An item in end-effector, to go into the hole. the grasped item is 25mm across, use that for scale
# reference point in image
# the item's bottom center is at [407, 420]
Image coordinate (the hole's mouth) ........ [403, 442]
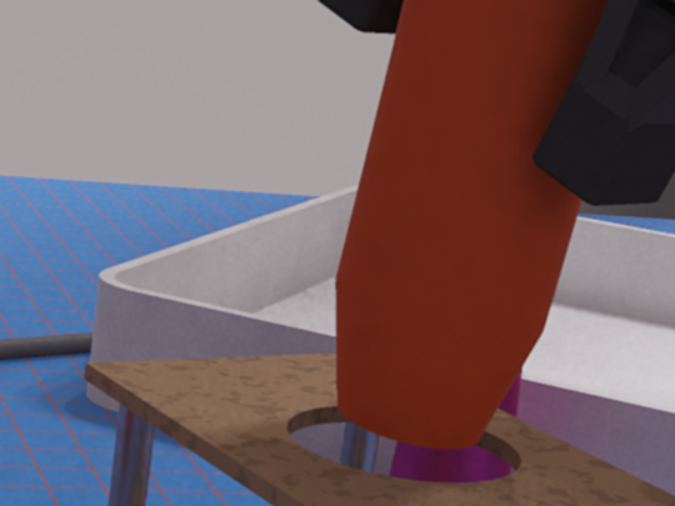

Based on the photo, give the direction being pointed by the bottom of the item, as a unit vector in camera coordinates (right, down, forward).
[-0.19, 0.92, 0.36]
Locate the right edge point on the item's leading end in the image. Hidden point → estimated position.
[479, 438]
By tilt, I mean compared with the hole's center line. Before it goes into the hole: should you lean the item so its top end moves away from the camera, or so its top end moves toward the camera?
away
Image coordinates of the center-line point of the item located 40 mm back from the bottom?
[495, 93]
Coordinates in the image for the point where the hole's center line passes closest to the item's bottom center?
[406, 421]
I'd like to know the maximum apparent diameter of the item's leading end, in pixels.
146 px
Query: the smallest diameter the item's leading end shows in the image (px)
44 px
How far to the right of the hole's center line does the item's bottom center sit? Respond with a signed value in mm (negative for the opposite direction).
0.1
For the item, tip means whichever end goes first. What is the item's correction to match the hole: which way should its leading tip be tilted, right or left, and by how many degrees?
Right, 5.2 degrees
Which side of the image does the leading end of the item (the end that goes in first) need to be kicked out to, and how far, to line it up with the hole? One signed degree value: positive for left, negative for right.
-5.2°
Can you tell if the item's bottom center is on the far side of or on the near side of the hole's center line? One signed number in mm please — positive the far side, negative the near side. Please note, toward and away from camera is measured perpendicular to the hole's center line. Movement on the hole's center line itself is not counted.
0.5
